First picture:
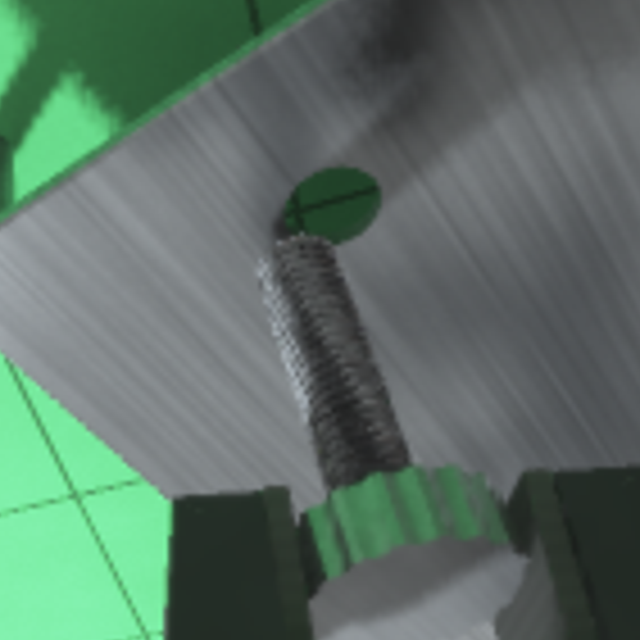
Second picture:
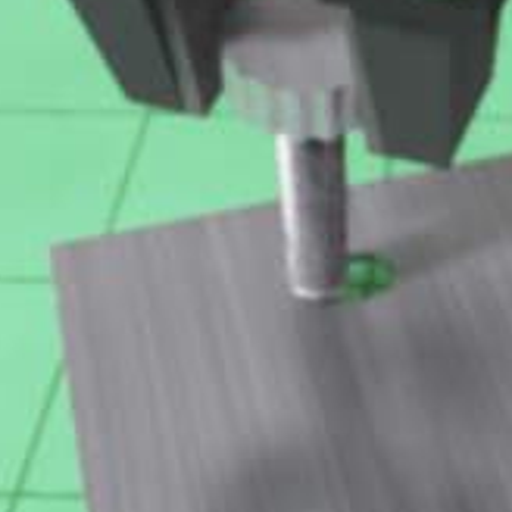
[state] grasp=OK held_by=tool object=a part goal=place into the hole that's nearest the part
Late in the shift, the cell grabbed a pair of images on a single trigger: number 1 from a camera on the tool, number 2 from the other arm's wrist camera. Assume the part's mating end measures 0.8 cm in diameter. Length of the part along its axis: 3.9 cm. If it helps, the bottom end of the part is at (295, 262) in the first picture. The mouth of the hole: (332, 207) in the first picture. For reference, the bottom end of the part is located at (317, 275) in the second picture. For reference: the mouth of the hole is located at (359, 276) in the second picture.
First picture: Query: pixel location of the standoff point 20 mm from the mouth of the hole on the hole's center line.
(369, 351)

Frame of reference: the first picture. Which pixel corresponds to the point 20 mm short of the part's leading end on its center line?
(349, 419)

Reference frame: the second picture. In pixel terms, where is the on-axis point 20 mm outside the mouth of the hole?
(345, 152)

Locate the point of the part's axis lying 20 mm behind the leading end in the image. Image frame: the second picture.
(312, 161)

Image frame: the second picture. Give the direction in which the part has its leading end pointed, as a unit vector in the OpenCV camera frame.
[-0.08, 0.66, 0.75]

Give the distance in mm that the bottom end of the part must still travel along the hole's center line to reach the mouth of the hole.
3 mm

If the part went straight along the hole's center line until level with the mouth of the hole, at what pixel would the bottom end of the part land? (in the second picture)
(320, 291)

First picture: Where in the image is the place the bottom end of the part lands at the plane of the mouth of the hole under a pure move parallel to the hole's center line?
(291, 244)

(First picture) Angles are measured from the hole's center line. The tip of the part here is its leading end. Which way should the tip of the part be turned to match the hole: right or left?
Right

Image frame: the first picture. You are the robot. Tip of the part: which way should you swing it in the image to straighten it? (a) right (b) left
a

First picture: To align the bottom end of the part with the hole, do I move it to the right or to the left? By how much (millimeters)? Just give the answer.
5 mm right

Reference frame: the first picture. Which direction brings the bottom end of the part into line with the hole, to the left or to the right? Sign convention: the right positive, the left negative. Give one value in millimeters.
5

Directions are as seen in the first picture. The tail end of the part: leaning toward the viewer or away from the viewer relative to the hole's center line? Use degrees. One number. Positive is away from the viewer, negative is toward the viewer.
6

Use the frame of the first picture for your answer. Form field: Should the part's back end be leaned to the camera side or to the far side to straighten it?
The back end should be leaned 6° to the camera side.

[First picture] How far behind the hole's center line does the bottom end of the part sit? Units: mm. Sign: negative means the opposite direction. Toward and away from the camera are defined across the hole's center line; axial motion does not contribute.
3

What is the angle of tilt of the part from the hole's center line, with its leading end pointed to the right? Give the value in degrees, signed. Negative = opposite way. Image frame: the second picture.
-3

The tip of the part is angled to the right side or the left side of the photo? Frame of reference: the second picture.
It is angled to the left side.
